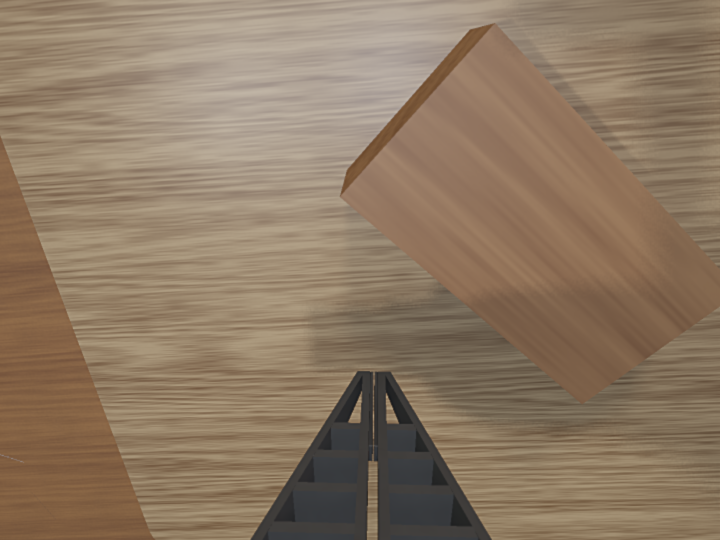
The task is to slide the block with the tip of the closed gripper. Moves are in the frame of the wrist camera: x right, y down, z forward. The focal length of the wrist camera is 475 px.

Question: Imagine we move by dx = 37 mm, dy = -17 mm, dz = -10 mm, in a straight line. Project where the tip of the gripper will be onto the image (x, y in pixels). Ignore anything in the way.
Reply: (518, 320)

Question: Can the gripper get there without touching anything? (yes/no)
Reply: no

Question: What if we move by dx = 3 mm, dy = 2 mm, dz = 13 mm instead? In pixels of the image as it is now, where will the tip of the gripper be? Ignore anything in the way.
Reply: (381, 375)

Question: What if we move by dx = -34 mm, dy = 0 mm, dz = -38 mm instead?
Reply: (211, 421)
